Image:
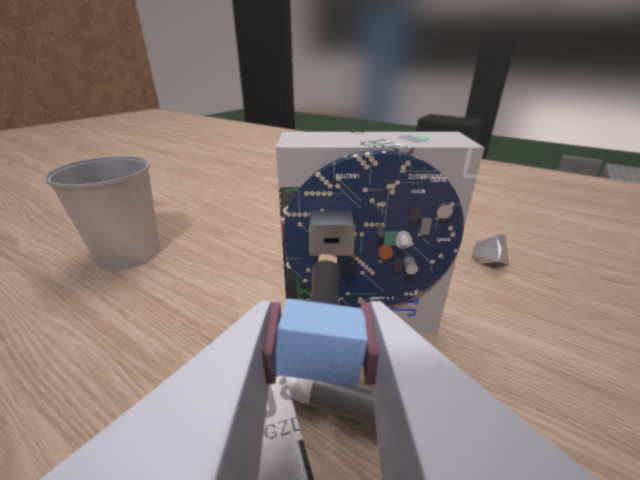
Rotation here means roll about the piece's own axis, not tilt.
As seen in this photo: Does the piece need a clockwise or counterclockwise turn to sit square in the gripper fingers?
Counterclockwise

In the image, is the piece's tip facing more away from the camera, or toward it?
Away

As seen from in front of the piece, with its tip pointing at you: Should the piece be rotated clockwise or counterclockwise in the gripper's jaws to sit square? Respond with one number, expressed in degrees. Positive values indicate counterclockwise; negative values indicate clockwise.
-7
